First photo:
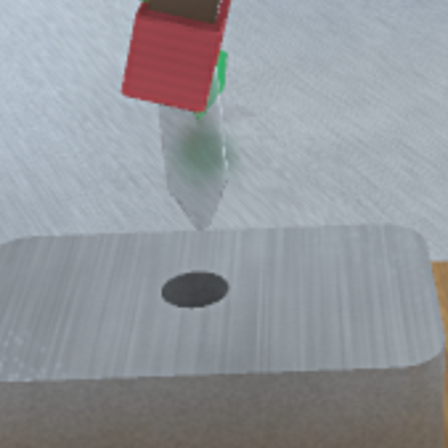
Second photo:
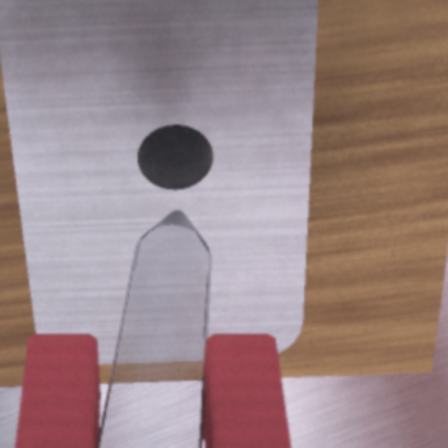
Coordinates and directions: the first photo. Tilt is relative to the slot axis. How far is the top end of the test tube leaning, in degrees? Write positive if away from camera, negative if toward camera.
-6°
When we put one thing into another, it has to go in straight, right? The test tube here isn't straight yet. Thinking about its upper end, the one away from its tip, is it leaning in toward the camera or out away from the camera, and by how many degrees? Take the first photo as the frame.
In toward the camera, 6 degrees.
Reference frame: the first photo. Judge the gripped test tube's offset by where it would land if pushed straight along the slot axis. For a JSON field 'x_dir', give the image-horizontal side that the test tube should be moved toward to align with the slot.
left
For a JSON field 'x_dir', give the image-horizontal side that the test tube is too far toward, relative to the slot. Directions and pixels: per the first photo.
right
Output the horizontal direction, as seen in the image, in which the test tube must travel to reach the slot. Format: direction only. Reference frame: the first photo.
left
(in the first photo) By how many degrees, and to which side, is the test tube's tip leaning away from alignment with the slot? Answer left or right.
2 degrees, right
